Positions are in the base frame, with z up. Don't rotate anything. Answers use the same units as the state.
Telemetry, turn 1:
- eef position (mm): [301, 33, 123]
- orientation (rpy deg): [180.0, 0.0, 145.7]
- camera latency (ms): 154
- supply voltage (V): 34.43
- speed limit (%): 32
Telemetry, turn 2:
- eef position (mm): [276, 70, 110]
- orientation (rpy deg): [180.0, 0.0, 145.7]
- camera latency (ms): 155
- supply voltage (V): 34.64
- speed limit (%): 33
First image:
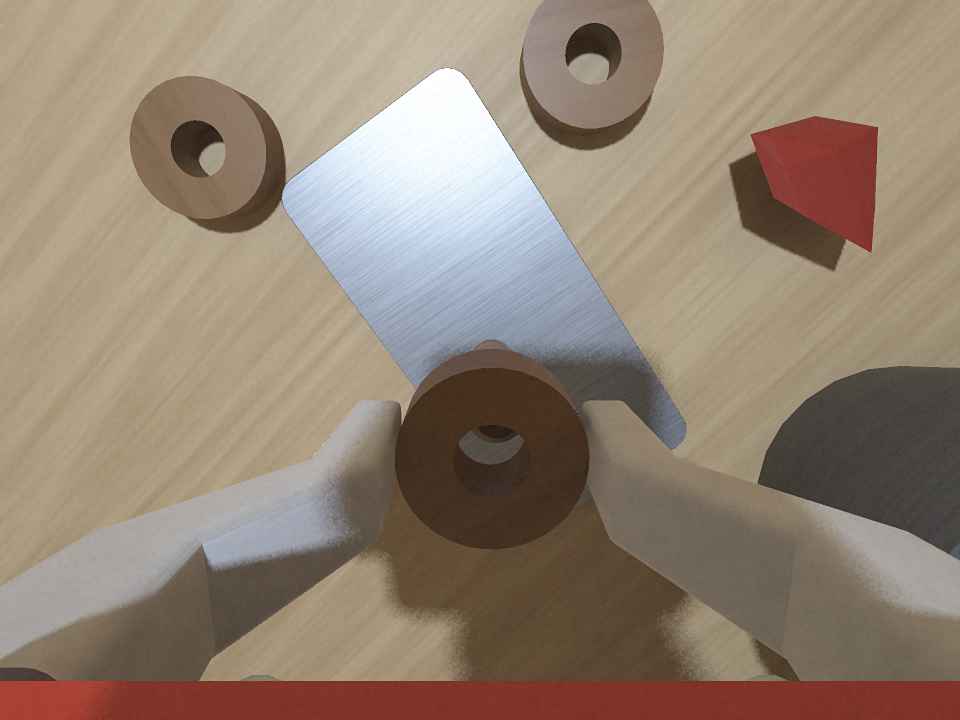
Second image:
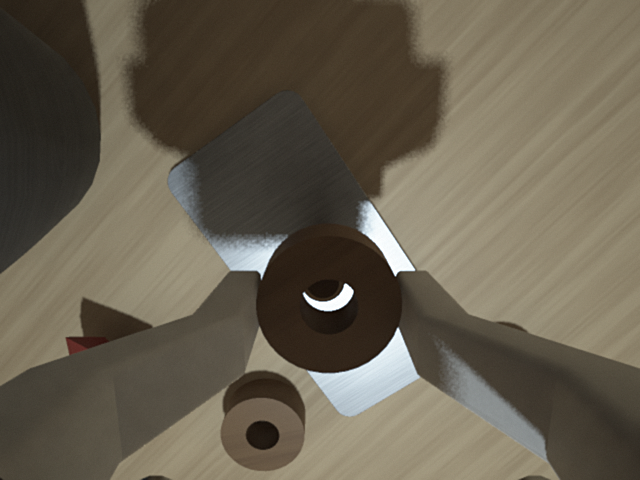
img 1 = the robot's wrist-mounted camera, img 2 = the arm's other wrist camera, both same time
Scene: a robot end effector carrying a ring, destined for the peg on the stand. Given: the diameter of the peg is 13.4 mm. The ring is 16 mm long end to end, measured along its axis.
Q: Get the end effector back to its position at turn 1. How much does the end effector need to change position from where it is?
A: [25, -37, 13]
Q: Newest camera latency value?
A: 155 ms
